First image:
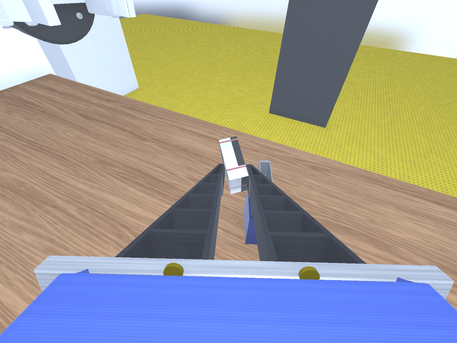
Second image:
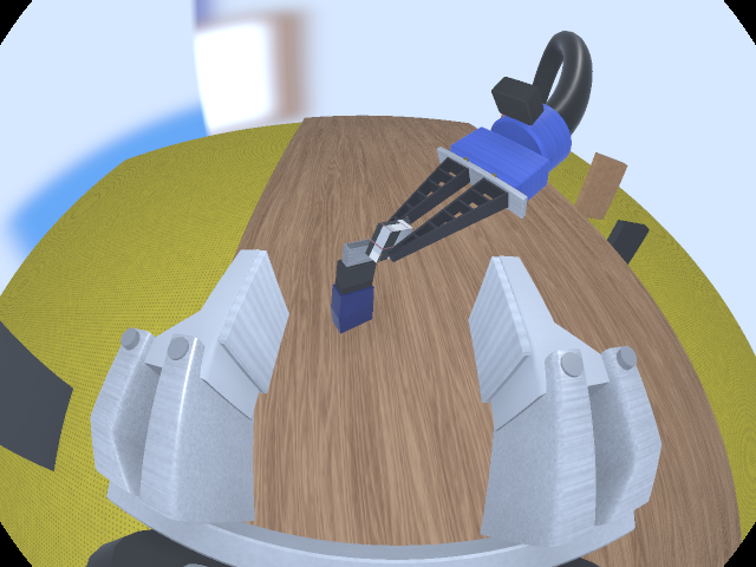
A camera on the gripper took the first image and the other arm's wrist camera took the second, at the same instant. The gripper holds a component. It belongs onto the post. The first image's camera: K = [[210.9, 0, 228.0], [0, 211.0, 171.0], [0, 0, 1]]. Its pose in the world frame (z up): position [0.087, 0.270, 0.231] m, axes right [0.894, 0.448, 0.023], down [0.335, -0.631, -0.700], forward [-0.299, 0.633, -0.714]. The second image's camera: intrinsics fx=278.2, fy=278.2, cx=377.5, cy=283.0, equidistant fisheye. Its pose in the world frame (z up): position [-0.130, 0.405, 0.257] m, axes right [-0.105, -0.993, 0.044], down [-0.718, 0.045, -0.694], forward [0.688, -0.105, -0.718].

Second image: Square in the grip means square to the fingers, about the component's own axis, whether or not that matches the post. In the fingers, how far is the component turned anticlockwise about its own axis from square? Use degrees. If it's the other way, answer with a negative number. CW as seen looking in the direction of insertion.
15
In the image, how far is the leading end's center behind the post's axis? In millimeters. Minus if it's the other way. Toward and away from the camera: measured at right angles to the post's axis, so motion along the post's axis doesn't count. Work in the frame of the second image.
-18.1
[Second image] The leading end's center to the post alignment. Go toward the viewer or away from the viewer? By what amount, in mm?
18.1 mm away
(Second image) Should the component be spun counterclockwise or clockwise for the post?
Clockwise
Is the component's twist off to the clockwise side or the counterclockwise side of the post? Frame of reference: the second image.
counterclockwise
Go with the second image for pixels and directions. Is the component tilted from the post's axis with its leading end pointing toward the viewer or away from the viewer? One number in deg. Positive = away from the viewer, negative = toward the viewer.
-5
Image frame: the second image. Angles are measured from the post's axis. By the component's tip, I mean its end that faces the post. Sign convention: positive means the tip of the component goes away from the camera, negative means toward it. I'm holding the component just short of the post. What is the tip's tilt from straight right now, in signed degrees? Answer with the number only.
-5
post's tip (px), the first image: x=266, y=173
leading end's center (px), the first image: x=233, y=174
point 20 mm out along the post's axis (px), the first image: x=270, y=158
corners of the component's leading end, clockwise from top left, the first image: x=221, y=159, x=236, y=155, x=246, y=190, x=230, y=194
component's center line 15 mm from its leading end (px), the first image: x=233, y=165
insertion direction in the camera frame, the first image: [-0.02, 0.59, 0.81]
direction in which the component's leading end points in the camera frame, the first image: [0.04, 0.40, 0.91]
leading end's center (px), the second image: x=382, y=254
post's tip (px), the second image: x=360, y=243
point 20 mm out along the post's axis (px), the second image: x=363, y=224
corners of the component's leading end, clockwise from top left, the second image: x=364, y=253, x=388, y=247, x=398, y=255, x=376, y=263
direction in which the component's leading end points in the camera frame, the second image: [-0.37, 0.74, 0.57]
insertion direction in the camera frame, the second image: [-0.17, 0.74, 0.65]
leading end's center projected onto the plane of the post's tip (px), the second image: x=381, y=260
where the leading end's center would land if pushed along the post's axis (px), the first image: x=233, y=178
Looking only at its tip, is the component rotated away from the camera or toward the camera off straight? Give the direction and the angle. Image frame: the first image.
Away from the camera, 12°
